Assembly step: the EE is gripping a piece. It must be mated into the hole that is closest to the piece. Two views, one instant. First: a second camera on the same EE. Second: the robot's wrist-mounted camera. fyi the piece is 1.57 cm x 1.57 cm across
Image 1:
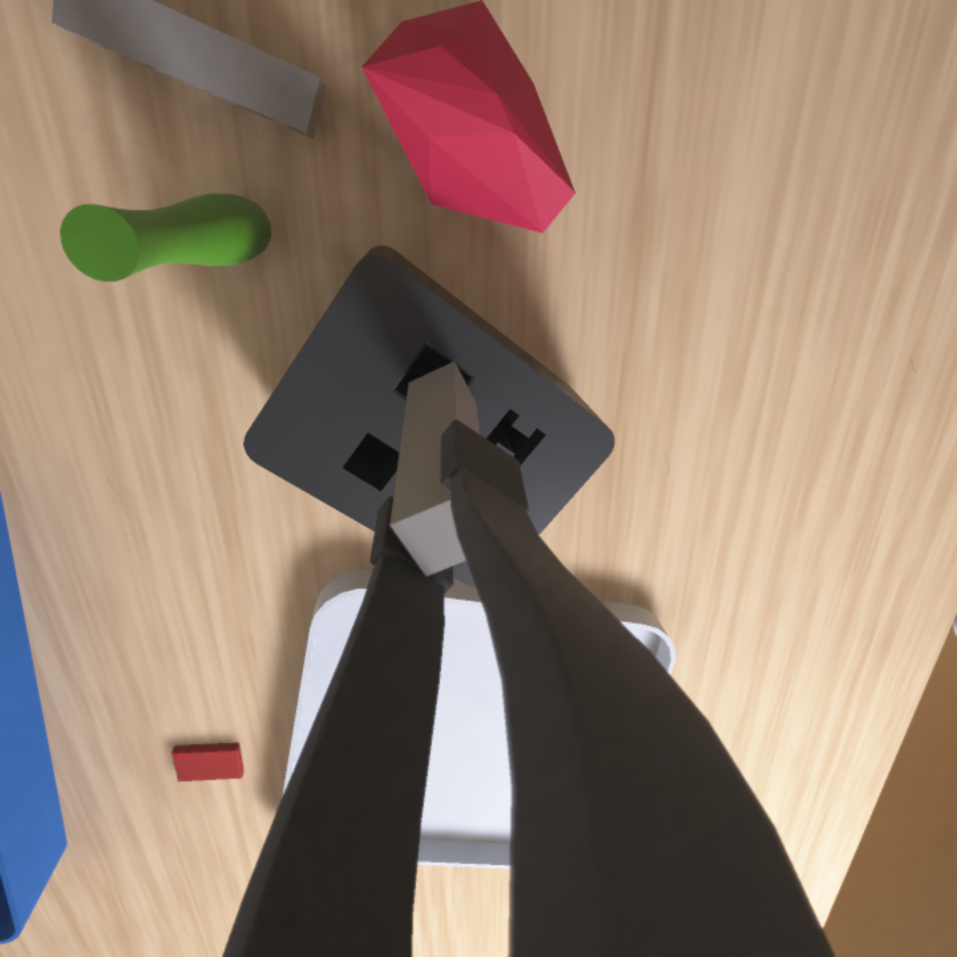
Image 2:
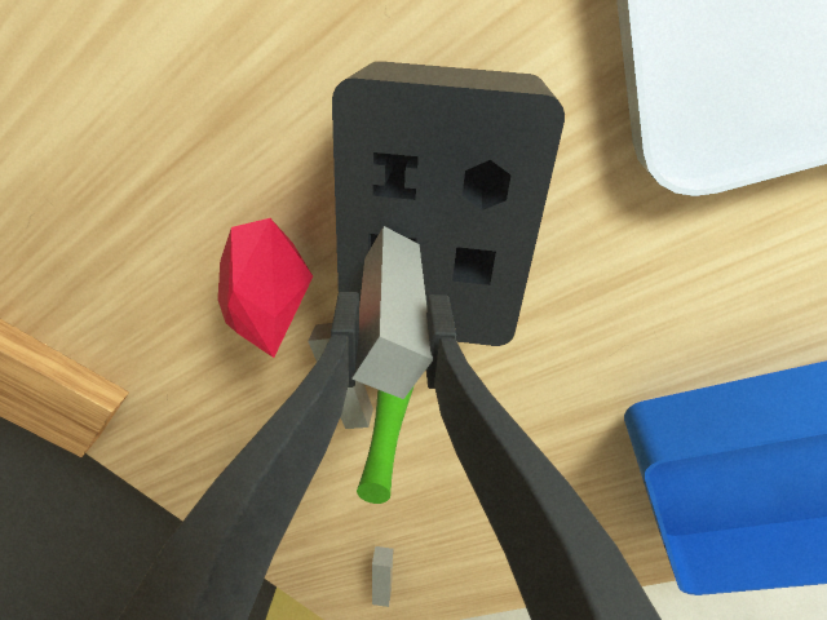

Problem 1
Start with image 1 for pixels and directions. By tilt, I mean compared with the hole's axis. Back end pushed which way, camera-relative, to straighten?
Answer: Toward the camera.
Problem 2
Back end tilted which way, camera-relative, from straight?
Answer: Away from the camera.
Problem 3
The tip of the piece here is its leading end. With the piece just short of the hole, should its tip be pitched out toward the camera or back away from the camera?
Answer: Back away from the camera
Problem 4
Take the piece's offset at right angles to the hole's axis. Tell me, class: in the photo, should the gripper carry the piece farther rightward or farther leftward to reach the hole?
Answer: It should carry it farther leftward.
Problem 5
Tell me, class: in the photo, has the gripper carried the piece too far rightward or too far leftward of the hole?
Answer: It has carried it too far rightward.
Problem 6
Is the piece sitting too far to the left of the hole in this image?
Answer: No
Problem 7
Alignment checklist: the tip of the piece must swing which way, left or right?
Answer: left
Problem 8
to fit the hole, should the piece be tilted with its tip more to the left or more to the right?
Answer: left
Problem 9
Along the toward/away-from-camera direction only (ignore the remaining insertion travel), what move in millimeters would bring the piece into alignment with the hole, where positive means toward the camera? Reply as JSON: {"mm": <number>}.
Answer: {"mm": 2.9}
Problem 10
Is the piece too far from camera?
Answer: Yes
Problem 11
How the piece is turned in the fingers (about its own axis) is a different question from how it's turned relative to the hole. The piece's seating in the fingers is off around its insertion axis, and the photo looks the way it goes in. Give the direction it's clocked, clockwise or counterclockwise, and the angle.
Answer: clockwise, 26°
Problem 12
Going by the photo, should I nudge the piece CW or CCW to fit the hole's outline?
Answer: Nudge it 26° CCW.
